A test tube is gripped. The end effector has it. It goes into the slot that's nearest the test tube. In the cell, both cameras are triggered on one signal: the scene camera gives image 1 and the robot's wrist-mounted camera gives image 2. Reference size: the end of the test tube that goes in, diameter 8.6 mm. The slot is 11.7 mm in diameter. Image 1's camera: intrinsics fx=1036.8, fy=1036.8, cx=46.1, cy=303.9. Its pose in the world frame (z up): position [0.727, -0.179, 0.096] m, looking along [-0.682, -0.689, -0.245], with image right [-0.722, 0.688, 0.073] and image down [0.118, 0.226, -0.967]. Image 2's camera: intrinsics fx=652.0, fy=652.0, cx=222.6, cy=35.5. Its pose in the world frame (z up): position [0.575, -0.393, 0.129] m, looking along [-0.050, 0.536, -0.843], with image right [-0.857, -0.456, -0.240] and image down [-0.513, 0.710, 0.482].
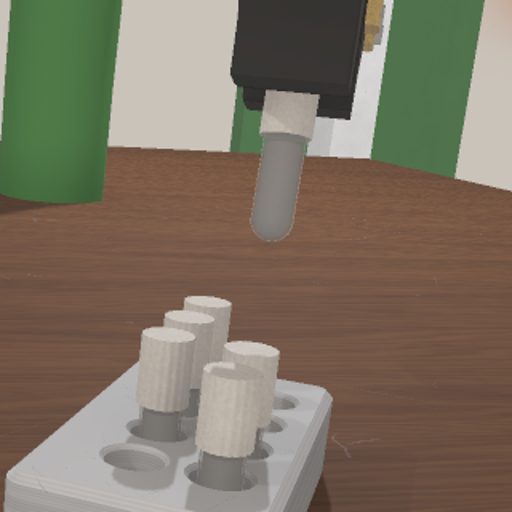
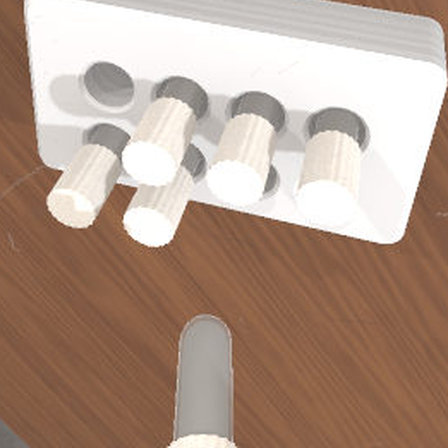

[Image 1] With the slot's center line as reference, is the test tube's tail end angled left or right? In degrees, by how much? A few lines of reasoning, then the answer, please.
Tip at (268, 241)
30 mm back along its center line: (291, 96)
If it were straight, that would be at (287, 93)
The difference has a component of 4.9 px right
At about 5.06 px/mm, that's 4.9 / 5.06 = 1.0 mm
Its tail end leans asin(1.0 / 30) = 2° that way, so its tip points left
Final answer: right, 2°
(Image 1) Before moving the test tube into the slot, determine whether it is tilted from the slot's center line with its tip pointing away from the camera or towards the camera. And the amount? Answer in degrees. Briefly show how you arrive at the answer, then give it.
If it were straight, the test tube would be seen about 80° from end-on
It's seen about 94° from end-on
Its tail end leans 94 - 80 = 14° away from the camera, so its tip points towards the camera
Final answer: towards, 14°
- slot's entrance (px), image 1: (255, 421)
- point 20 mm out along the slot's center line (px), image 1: (267, 331)
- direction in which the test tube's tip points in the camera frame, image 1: [-0.16, 0.99, 0.02]
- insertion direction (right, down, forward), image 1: [-0.07, 0.97, 0.24]
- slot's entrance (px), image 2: (250, 177)
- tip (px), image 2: (206, 320)
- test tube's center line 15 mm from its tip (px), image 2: (204, 408)
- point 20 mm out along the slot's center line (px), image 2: (229, 245)
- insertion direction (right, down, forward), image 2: [0.24, -0.48, 0.84]
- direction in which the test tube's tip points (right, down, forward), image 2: [0.00, -0.51, 0.86]
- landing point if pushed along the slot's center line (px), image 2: (252, 170)
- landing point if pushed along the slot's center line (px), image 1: (245, 418)
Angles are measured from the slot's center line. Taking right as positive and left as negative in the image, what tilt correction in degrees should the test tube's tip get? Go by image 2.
14°
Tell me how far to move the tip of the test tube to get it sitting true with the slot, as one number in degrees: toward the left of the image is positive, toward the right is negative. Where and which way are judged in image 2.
-14°
